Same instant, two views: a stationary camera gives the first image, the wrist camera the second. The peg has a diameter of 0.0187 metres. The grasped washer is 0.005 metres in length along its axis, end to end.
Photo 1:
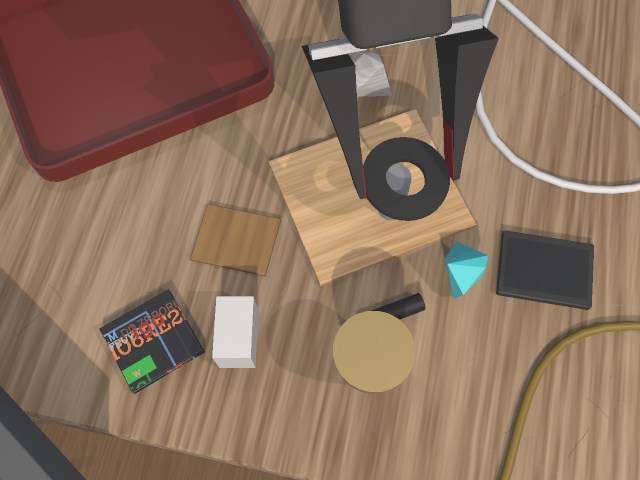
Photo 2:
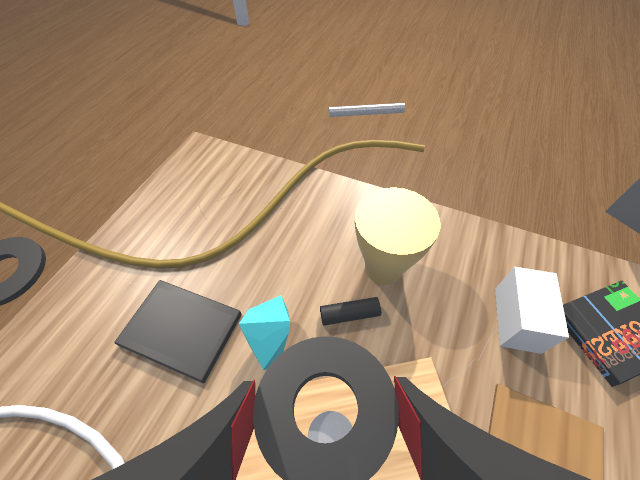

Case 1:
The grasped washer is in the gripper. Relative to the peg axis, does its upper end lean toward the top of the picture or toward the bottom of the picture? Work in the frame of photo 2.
Up
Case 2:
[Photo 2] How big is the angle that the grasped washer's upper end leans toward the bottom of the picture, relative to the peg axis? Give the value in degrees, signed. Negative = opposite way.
-4
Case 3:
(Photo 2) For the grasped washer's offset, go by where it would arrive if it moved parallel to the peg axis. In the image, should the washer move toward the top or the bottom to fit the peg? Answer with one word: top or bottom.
bottom
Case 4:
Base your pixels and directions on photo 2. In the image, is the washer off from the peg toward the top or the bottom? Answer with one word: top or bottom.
top
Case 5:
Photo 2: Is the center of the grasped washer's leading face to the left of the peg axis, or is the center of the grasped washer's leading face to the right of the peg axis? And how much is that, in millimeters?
Left, 2.1 mm
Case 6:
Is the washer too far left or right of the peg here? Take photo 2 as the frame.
left
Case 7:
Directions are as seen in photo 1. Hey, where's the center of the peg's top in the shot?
[396, 176]
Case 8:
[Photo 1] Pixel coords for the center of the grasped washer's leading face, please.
[404, 180]
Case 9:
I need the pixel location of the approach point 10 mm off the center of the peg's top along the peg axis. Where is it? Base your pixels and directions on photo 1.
[398, 169]
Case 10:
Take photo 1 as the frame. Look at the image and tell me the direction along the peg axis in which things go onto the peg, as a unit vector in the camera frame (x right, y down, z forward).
[0.02, 0.38, 0.93]
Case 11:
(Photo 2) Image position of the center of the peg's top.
[331, 436]
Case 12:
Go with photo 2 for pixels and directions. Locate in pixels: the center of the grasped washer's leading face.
[325, 408]
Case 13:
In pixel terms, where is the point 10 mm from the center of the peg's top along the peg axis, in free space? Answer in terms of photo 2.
[331, 434]
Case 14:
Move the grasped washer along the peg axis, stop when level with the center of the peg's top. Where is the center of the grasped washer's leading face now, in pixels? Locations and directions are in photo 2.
[325, 413]
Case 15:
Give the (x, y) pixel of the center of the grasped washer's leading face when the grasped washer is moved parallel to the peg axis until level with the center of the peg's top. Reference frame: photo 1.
[403, 188]
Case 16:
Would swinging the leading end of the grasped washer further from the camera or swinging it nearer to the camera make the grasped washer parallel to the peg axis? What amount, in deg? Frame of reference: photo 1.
Nearer, 2°
